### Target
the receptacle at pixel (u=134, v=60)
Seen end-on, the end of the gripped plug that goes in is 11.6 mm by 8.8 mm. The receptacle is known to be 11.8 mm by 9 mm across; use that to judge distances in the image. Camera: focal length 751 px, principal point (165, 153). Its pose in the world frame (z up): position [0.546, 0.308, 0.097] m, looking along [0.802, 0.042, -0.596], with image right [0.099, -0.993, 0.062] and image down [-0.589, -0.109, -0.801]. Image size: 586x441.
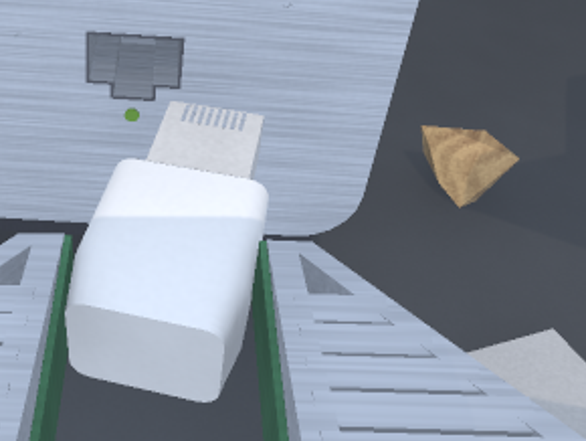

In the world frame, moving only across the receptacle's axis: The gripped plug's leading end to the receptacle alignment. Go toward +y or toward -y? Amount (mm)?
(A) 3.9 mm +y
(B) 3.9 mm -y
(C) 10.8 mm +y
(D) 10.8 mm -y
C
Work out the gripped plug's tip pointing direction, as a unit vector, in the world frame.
[0.99, -0.14, 0.06]
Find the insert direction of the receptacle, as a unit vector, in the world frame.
[1.00, 0.08, 0.00]
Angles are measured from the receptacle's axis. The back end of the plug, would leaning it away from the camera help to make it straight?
No
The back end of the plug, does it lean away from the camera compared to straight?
Yes
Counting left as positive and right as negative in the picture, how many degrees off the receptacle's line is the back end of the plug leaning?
12°
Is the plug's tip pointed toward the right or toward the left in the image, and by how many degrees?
Toward the right, 12°
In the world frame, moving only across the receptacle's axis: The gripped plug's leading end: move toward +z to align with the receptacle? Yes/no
yes
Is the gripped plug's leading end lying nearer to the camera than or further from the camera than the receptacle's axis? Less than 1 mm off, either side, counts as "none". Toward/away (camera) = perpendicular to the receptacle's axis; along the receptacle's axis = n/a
further
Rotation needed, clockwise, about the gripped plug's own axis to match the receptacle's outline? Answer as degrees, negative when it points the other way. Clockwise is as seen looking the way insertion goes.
+2
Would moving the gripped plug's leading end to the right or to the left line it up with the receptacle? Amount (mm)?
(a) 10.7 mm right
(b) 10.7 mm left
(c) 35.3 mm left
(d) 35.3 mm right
b
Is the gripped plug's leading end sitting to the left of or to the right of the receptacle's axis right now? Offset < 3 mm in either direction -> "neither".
right
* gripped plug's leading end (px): (215, 128)
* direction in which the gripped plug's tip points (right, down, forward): [0.24, -0.61, 0.75]
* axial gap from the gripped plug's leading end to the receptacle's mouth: 8.8 mm
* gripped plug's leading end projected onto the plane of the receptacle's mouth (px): (213, 90)
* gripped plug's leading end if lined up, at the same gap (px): (130, 96)
